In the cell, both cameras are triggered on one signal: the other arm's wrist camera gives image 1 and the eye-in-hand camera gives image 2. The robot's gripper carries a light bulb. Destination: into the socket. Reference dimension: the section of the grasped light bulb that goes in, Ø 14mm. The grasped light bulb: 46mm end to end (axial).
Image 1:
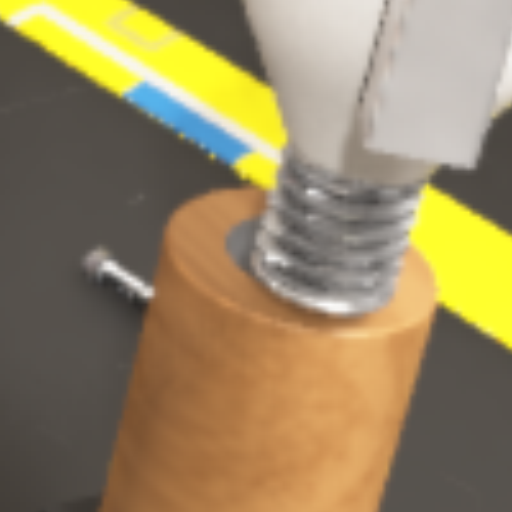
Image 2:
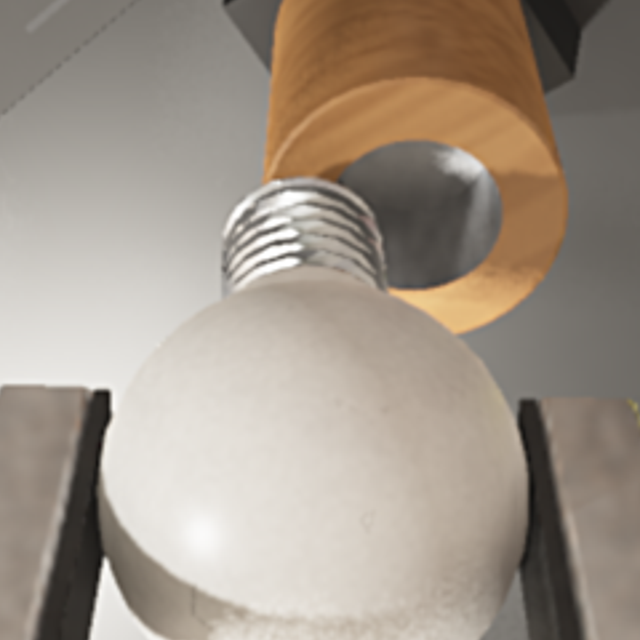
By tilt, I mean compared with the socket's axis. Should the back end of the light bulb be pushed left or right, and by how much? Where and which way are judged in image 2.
Left, 2°

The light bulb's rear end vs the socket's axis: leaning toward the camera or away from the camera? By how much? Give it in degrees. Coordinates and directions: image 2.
1 degree away
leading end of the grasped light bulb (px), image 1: (321, 280)
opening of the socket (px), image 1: (304, 256)
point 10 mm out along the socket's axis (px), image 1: (328, 166)
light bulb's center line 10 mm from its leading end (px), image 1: (348, 185)
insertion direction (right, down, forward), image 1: [-0.26, 0.86, 0.44]
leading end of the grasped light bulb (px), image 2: (301, 241)
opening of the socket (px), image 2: (413, 217)
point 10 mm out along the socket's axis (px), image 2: (419, 280)
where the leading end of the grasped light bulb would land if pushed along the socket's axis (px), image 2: (302, 221)
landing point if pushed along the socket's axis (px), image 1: (313, 310)

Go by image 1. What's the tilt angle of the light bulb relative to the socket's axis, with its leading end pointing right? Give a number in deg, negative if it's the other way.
-1
